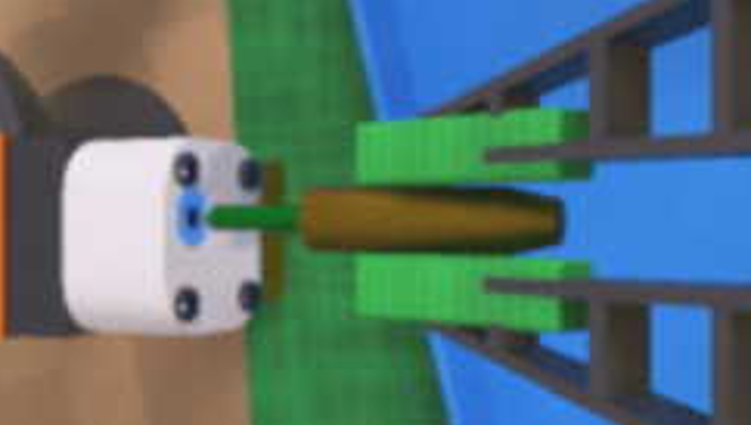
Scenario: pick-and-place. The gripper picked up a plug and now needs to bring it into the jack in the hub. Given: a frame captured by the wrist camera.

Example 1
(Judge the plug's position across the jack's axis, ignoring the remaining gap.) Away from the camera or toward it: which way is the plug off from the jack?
toward
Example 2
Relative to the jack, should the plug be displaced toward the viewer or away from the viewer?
Away from the viewer
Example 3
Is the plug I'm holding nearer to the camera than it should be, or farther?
It's nearer than it should be.
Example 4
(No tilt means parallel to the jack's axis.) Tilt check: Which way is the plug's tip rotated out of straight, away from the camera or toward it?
The tip is rotated 2° away from the camera.
